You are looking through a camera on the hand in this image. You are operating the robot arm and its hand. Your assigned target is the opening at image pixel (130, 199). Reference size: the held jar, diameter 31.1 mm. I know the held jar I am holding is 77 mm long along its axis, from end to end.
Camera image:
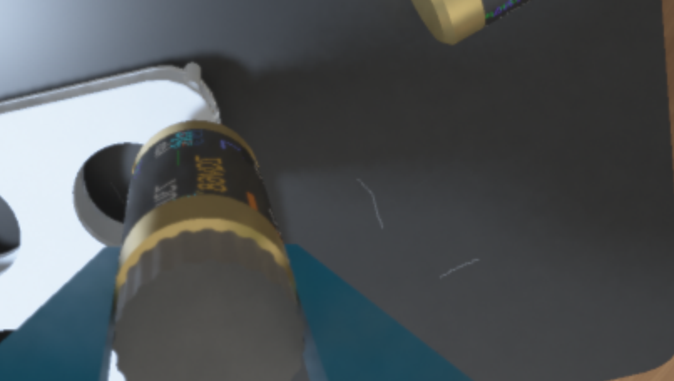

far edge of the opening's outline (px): [121, 251]
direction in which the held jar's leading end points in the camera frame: [0.00, -0.44, 0.90]
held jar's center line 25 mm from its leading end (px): [198, 218]
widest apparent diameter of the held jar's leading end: 111 px
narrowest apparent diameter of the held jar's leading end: 104 px
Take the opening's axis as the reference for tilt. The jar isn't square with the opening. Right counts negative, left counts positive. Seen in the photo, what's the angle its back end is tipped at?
-3°
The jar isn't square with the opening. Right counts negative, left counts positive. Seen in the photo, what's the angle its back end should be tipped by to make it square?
3°
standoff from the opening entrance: 18.6 mm
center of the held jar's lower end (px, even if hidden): [195, 180]
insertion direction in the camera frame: [0.05, -0.44, 0.90]
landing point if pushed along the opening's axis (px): [196, 157]
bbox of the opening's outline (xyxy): [72, 142, 188, 251]
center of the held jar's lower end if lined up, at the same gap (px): [122, 225]
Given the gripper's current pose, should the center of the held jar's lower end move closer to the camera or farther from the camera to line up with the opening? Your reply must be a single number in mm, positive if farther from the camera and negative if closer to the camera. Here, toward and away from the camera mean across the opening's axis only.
15.3
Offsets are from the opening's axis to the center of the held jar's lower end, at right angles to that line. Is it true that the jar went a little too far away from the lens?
No
